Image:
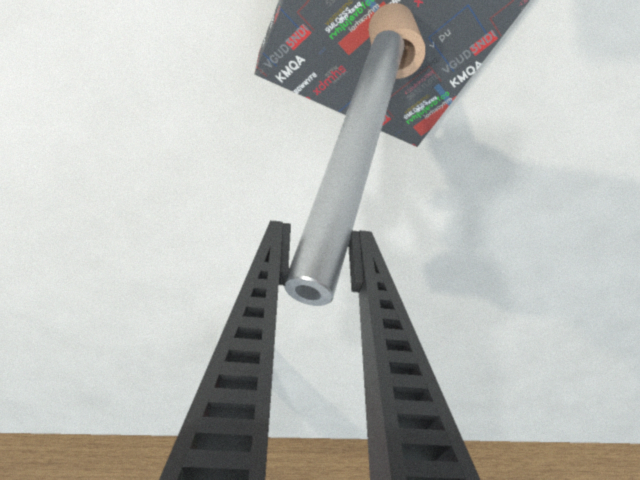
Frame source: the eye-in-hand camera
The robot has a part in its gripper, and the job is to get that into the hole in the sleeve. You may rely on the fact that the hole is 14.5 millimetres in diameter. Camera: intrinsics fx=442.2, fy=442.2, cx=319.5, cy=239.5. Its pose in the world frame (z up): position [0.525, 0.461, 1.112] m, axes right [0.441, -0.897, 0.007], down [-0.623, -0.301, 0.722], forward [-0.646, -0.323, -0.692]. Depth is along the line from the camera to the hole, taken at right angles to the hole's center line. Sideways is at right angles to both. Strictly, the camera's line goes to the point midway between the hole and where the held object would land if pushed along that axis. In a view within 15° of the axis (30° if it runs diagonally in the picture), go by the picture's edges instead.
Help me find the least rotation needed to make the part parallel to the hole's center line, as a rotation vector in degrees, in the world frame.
[11, 12, 0]

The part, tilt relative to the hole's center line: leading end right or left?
Right

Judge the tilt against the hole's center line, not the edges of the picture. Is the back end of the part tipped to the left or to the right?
left

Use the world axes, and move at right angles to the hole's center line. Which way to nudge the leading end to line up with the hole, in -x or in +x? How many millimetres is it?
-x, 1.7 mm

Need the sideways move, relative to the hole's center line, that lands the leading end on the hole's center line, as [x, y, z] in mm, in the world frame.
[-1.7, -7.6, 0.0]

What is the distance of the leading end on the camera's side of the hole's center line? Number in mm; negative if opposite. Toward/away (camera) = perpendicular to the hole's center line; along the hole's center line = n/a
6.8

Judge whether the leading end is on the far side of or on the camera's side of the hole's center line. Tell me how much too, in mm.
Camera's side, 6.8 mm

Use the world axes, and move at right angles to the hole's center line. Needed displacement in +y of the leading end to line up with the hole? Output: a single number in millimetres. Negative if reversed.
-7.6

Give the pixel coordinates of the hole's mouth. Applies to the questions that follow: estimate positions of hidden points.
(399, 54)

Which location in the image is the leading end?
(388, 45)

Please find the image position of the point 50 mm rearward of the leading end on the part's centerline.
(366, 111)

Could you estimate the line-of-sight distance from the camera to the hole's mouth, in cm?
22.4 cm

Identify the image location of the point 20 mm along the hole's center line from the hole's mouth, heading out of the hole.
(405, 74)

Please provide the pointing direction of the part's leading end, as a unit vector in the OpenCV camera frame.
[0.26, -0.77, 0.59]

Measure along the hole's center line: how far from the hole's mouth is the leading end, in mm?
2.2 mm
